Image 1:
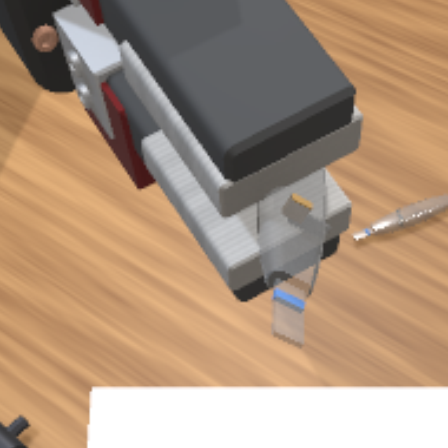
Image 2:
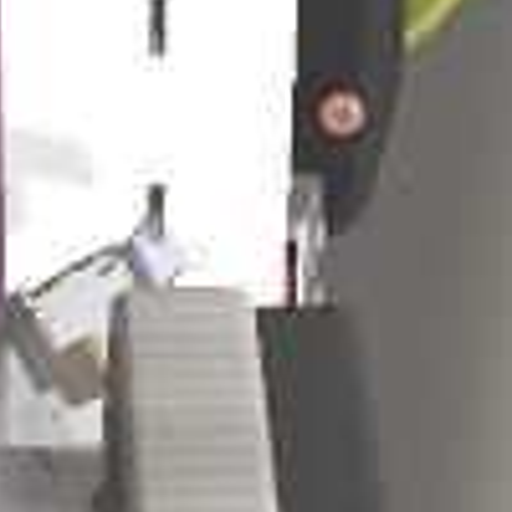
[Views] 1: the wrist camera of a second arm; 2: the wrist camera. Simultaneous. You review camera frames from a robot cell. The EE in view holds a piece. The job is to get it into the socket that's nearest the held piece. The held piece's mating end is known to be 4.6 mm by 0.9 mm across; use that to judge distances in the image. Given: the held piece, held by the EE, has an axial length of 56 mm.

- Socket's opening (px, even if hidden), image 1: [268, 421]
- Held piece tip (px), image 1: [287, 340]
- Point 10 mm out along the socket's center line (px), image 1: [269, 352]
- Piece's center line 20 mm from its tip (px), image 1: [290, 247]
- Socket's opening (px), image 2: [154, 214]
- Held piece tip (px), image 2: [169, 237]
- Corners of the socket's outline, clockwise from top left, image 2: [146, 184], [163, 184], [162, 243], [146, 244]
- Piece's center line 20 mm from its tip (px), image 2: [93, 336]
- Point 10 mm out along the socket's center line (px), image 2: [166, 260]
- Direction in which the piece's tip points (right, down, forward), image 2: [0.30, -0.38, 0.87]
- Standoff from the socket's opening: 11.8 mm
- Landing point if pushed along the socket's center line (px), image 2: [154, 185]
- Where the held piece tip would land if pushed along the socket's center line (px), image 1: [287, 421]
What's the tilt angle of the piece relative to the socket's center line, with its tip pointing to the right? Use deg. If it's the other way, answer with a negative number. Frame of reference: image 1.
-1
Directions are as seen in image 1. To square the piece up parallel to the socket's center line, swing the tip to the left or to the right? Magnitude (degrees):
1° right
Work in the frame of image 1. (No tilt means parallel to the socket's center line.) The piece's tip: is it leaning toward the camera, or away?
toward
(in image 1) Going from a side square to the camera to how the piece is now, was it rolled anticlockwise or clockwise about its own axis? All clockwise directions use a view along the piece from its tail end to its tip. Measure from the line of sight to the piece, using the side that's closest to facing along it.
Anticlockwise
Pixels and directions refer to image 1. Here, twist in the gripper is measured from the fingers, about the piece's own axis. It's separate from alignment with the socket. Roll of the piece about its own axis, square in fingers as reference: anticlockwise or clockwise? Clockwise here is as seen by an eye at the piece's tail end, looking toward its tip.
Anticlockwise
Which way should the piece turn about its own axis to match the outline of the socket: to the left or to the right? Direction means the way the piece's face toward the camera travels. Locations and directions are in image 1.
Left
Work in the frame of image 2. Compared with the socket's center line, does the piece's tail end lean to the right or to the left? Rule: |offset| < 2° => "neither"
Left
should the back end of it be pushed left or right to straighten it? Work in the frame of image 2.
right
